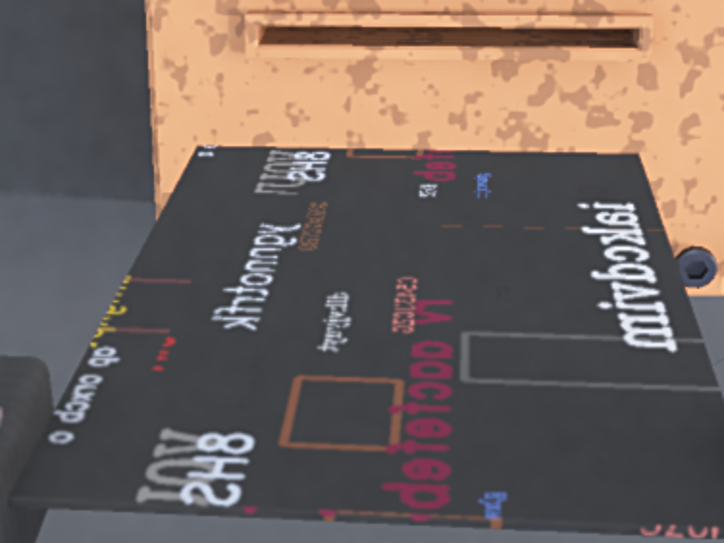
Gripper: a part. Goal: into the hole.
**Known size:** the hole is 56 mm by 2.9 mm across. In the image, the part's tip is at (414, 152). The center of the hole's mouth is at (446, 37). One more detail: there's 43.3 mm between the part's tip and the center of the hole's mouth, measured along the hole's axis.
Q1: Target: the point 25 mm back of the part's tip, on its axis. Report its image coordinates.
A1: (407, 222)
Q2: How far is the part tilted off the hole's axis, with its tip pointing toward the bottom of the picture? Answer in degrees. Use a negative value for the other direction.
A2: 0
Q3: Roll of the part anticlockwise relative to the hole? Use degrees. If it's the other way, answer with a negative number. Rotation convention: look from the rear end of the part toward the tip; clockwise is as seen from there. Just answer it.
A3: 0
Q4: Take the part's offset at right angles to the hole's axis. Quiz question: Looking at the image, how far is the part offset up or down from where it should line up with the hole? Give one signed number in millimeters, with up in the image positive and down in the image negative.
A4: -4 mm
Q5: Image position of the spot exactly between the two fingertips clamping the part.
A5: (386, 429)
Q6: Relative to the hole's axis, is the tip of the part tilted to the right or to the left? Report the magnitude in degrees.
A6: Right, 1 degree
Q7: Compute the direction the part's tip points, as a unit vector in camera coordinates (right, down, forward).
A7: [0.11, -0.39, 0.91]
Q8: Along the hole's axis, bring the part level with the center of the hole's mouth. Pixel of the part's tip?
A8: (420, 64)
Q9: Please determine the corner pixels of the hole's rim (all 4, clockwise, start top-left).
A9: (257, 26), (640, 29), (638, 48), (257, 45)
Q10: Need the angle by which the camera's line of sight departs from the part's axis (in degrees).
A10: 18 degrees
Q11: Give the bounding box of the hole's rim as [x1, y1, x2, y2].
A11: [257, 26, 640, 48]
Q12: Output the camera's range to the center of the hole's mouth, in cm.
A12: 22.9 cm
